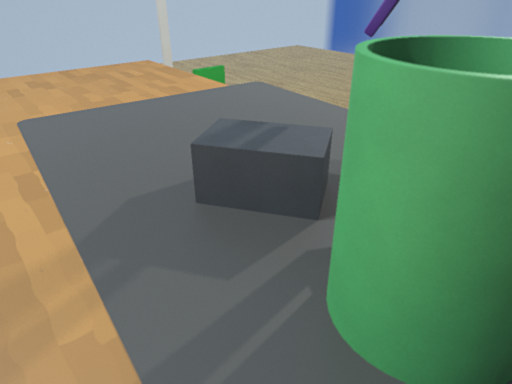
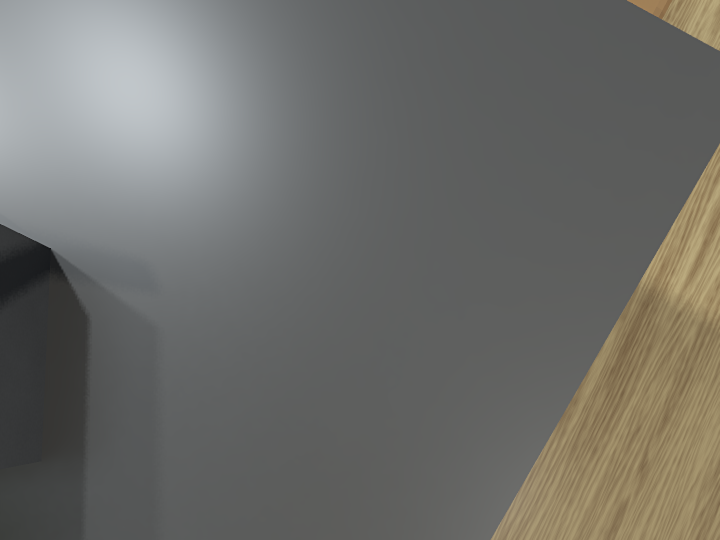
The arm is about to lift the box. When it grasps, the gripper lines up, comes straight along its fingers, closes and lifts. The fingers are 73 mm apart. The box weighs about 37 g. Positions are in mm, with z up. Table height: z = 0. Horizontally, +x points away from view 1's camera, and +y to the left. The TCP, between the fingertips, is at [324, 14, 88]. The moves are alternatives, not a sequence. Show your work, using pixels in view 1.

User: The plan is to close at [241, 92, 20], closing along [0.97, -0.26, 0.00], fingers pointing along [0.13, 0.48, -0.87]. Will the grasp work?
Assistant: Open fingertips: [263, 174] and [286, 133]
Their height above the table: 20 mm
Way in: a finger hits the box at [287, 147].
Answer: No.

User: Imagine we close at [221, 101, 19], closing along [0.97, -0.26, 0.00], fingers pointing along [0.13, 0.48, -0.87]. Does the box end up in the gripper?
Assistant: Open fingertips: [248, 191] and [276, 144]
Their height above the table: 19 mm
Way in: clear.
The fingers overlap it by 26 mm from their tips.
Width at the pads: 48 mm
Once gripped, the pads press on it head-on.
Weight: about 37 g
Center of mass: [264, 165]
The pads can hold that.
Answer: Yes.

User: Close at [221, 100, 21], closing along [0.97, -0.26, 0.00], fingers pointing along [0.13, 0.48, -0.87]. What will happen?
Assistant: Open fingertips: [250, 189] and [277, 142]
Their height above the table: 21 mm
Way in: clear.
The fingers overlap it by 24 mm from their tips.
Width at the pads: 48 mm
Once gripped, the pads press on it head-on.
Weight: about 37 g
Center of mass: [264, 165]
The pads can hold that.
Answer: It's held firmly, and lifts cleanly.

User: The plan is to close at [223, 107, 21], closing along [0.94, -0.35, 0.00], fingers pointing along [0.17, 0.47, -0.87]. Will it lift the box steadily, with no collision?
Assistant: Open fingertips: [231, 186] and [272, 141]
Their height above the table: 21 mm
Way in: clear.
The fingers overlap it by 24 mm from their tips.
Width at the pads: 49 mm
Once gripped, the pads press on it about 5° from head-on.
Weight: about 37 g
Center of mass: [264, 165]
The pads can hold that.
Answer: Yes.

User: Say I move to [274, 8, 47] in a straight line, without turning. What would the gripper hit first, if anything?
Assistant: Path of the gripper's tip: [372, 29] to [391, 98]
Height above the table: 88 mm to 47 mm
Nothing is in the way.
Answer: Nothing

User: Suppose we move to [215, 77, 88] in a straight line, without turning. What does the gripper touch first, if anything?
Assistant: Path of the gripper's tip: [372, 29] to [310, 51]
Height above the table: 88 mm to 88 mm
Nothing is in the way.
Answer: Nothing
